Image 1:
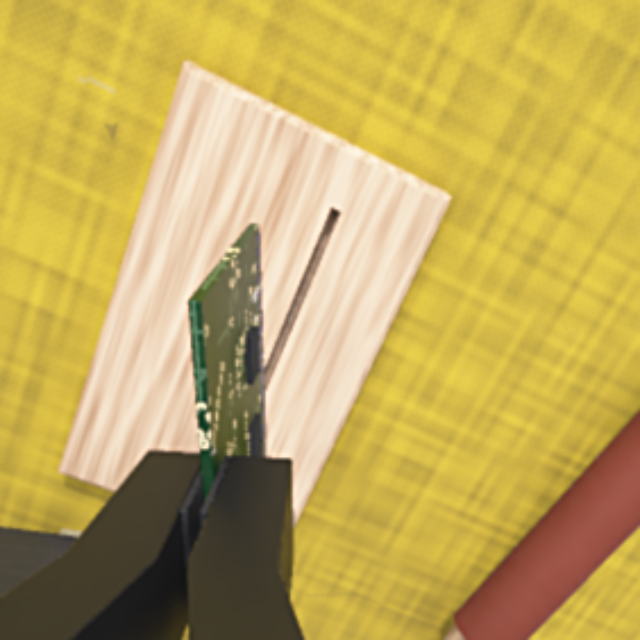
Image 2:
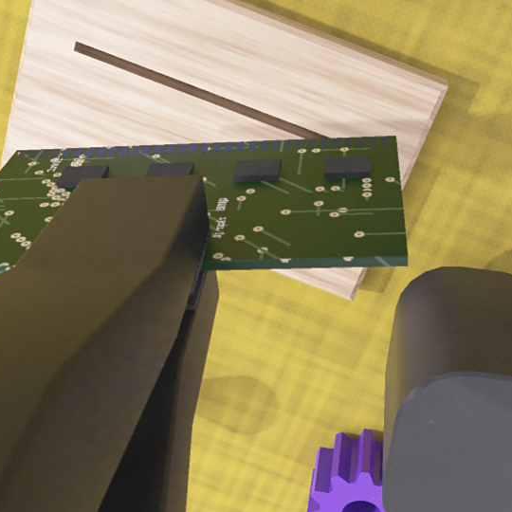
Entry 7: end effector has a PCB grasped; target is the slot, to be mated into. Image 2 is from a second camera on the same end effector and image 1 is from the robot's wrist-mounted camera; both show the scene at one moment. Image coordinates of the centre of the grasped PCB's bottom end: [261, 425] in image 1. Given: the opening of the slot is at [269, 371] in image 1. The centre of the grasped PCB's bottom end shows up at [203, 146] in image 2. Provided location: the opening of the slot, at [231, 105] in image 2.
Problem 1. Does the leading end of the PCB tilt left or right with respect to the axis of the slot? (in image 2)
left
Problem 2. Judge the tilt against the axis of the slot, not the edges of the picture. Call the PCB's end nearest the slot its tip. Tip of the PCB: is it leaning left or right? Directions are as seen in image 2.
Left.
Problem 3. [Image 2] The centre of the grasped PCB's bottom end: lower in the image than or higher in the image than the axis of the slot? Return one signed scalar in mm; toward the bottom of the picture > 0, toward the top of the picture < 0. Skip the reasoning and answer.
0
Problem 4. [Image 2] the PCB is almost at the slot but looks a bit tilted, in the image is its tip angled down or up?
its tip is angled up.
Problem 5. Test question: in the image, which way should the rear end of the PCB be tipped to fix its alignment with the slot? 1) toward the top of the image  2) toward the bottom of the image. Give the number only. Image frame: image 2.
1
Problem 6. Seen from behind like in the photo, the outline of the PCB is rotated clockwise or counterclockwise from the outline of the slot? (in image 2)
counterclockwise
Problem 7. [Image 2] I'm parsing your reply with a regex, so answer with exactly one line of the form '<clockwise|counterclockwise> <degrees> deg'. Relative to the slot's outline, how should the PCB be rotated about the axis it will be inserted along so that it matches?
clockwise 23 deg
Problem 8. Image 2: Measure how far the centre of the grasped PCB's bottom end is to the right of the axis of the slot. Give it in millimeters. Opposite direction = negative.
0
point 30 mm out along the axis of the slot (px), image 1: [262, 430]
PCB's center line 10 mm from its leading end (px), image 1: [251, 451]
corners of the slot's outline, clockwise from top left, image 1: [329, 210], [340, 215], [218, 505], [209, 501]
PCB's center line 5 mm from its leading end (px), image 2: [198, 159]
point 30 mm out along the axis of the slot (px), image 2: [199, 150]
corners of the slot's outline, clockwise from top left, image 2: [79, 42], [383, 157], [379, 167], [76, 52]
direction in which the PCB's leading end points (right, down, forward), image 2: [0.07, -0.55, 0.83]
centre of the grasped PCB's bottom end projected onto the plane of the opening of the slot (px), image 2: [231, 106]
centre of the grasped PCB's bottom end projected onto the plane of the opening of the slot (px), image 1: [267, 371]
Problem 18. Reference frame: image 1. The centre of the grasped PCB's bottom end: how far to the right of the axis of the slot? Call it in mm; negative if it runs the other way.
0
